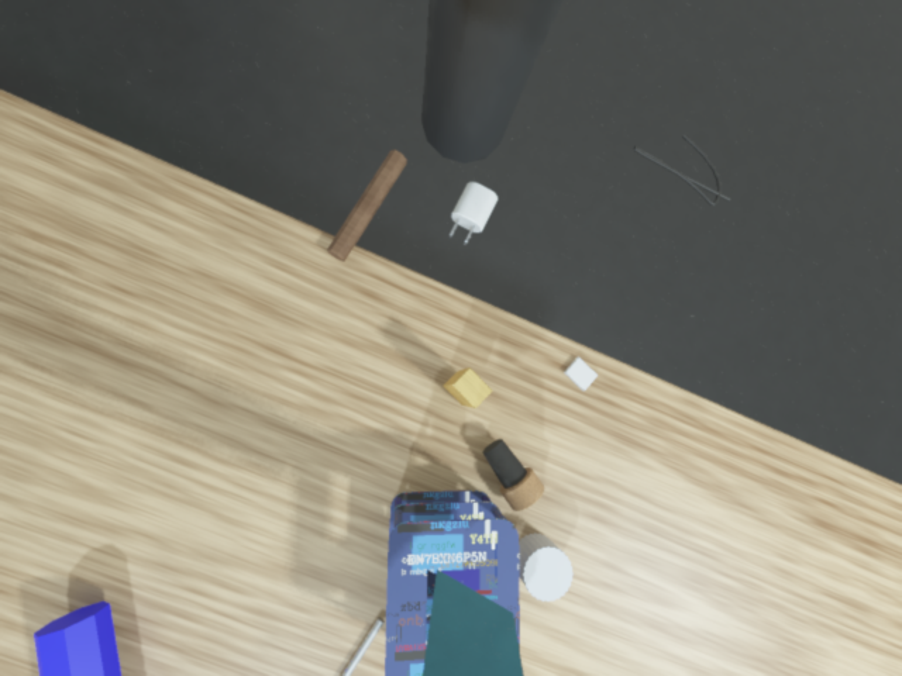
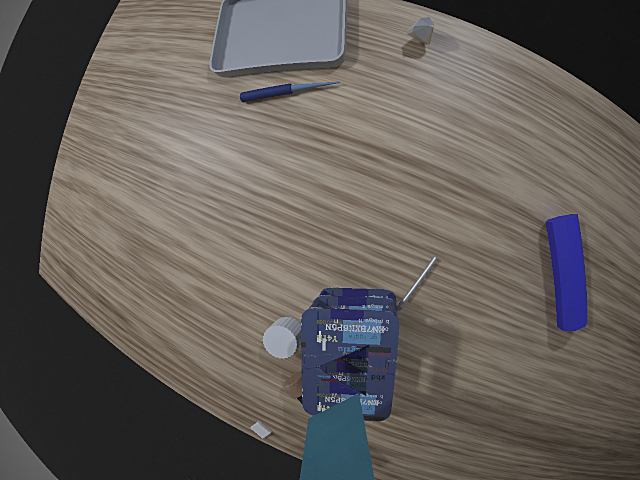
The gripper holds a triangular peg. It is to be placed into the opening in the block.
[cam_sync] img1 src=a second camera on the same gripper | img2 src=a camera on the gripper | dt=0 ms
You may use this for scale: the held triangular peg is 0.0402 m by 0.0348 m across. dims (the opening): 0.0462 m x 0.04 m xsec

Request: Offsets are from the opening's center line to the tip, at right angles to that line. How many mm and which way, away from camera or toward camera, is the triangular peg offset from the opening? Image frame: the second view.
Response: 19 mm away from the camera.

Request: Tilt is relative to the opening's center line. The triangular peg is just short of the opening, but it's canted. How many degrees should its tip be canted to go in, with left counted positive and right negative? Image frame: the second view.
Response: -8°

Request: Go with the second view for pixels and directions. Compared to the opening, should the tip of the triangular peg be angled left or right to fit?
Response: Right.

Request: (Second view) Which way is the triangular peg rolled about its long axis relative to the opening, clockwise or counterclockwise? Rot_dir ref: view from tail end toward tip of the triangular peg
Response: Counterclockwise

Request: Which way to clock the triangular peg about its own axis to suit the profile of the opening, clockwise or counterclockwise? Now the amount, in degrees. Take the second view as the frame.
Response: Clockwise, 2°

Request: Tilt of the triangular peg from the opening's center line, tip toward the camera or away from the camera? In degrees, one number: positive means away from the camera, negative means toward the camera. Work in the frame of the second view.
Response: +7

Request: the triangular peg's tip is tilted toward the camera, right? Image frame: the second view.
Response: no
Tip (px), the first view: (463, 612)
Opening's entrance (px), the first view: (450, 613)
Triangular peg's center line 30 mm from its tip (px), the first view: (462, 661)
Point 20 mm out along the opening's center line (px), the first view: (456, 634)
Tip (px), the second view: (341, 417)
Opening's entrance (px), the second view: (350, 371)
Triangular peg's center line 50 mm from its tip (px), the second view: (344, 461)
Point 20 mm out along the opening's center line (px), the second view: (346, 383)
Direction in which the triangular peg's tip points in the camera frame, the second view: [0.04, 0.03, 1.00]
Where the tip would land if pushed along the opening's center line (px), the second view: (348, 390)
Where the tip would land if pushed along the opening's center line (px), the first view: (452, 576)

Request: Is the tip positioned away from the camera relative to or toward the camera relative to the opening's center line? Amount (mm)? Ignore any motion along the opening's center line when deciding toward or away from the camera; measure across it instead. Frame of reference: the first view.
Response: Toward, 18 mm

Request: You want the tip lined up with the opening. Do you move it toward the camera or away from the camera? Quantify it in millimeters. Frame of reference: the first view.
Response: Away, 18 mm
